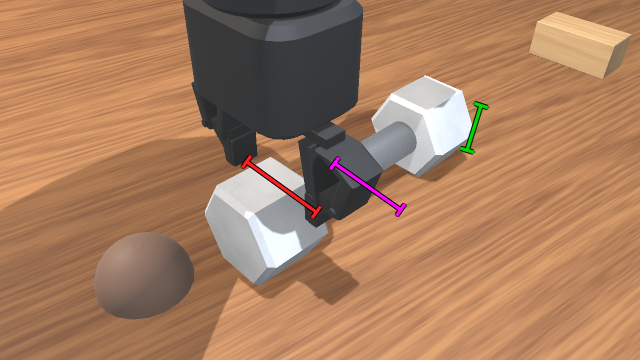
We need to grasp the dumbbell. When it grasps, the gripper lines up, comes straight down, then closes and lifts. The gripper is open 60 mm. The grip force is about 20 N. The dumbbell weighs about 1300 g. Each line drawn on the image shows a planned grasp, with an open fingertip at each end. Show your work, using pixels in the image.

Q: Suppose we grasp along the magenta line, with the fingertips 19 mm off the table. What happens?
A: Open fingertips: (334, 163) and (400, 209)
Way in: clear.
The fingers overlap it by 20 mm from their tips.
Width at the pads: 23 mm
Once gripped, the pads press on it head-on.
Weight: about 1300 g
Center of mass: (352, 168), 1 mm horizontally from the middle of where it's gripped
The pads can hold that.
Answer: It's held firmly, and lifts cleanly.
